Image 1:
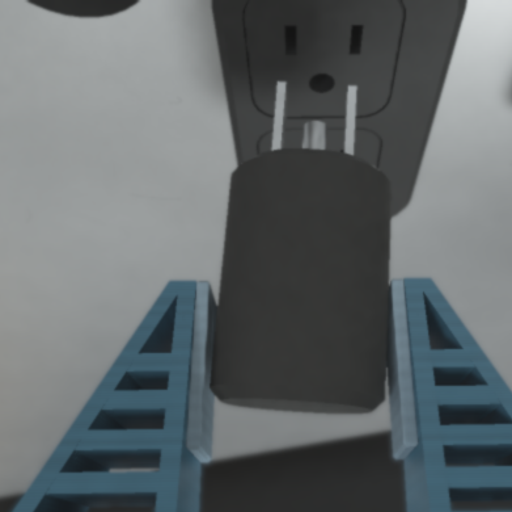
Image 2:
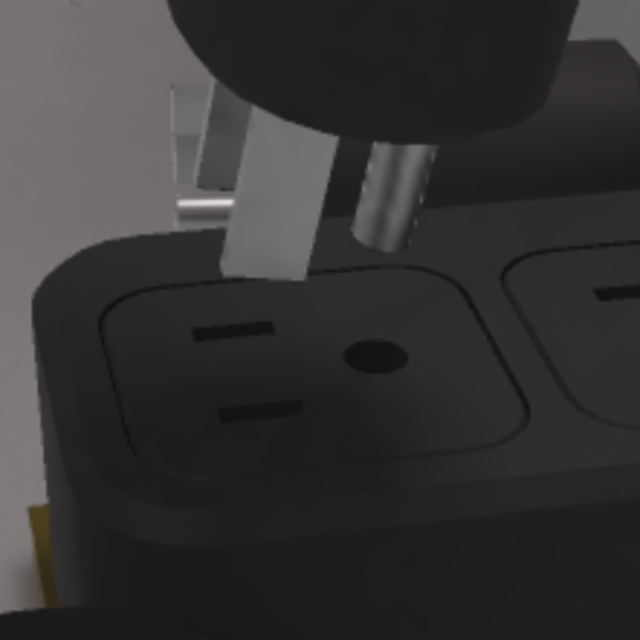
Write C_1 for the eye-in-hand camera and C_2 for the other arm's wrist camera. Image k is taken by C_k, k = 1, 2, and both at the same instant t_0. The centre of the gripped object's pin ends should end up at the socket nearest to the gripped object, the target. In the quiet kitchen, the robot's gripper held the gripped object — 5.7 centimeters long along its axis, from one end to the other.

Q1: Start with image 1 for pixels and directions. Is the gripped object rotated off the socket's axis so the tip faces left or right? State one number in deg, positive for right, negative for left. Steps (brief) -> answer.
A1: Tip at (316, 108)
50 mm back along its center line: (299, 365)
If it were straight, that would be at (323, 353)
The difference has a component of 25.9 px left
At about 6.01 px/mm, that's 25.9 / 6.01 = 4.3 mm
Its tail end leans asin(4.3 / 50) = 5° that way, so its tip points right
Answer: 5
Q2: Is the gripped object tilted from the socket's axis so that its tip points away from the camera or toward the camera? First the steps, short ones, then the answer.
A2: If it were straight, the gripped object would be seen about 47° from end-on
It's seen about 57° from end-on
Its tail end leans 57 - 47 = 10° away from the camera, so its tip points toward the camera
Answer: Toward
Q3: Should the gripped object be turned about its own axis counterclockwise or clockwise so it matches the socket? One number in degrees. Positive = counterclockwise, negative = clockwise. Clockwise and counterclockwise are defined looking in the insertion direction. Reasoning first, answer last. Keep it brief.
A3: Across its tip, its midline runs from (279, 106) to (353, 110)
Matched to the socket, that would run from (279, 106) to (353, 110)
So it's rolled about 0°
Answer: 0
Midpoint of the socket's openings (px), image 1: (322, 61)
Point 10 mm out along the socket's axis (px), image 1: (324, 99)
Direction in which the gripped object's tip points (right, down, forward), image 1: [0.06, -0.97, 0.23]
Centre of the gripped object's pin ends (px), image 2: (309, 236)
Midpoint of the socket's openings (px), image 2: (307, 363)
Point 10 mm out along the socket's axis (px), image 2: (309, 255)
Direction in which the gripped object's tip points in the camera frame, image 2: [-0.19, 0.71, 0.68]
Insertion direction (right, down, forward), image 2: [0.00, 0.75, 0.66]
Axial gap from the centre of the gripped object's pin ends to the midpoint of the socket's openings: 12.6 mm
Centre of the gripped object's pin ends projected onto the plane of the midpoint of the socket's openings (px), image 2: (306, 374)
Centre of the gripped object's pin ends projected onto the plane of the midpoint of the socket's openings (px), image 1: (315, 59)
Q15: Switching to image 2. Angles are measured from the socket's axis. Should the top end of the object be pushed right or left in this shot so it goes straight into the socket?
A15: Left.
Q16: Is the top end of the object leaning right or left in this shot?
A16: Right.
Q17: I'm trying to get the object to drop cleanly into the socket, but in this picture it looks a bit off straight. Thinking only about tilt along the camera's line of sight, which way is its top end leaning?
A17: Toward the camera
